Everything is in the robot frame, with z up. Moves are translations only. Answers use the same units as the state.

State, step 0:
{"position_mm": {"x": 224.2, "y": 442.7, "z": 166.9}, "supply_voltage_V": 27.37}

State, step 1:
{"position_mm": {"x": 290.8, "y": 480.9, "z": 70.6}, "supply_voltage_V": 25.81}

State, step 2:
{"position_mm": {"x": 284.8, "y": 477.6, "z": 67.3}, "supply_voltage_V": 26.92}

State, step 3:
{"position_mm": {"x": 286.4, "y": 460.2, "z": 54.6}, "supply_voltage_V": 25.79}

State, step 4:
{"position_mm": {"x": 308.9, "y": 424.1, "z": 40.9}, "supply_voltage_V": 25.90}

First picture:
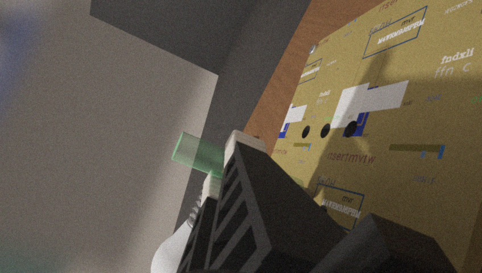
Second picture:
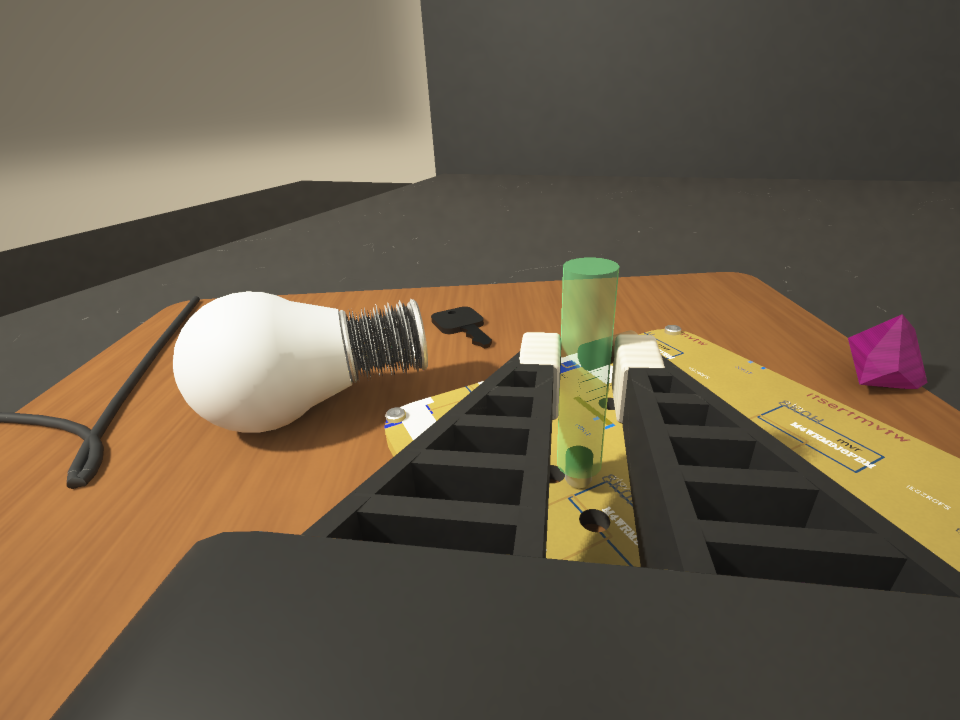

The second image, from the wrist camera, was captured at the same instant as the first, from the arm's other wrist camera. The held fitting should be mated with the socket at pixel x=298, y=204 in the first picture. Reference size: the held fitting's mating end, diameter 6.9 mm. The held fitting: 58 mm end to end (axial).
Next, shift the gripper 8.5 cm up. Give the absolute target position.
{"x": 308.9, "y": 424.1, "z": 125.9}

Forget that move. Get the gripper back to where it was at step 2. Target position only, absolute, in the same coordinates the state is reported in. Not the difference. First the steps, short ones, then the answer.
Now at {"x": 308.9, "y": 424.1, "z": 40.9}
Move by {"x": -24.1, "y": 53.5, "z": 26.4}
x: 308.9 - 24.1 = 284.8
y: 424.1 + 53.5 = 477.6
z: 40.9 + 26.4 = 67.3
So: {"x": 284.8, "y": 477.6, "z": 67.3}

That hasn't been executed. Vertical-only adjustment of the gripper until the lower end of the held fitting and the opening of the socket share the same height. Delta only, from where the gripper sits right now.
{"x": 0.0, "y": 0.0, "z": -0.6}
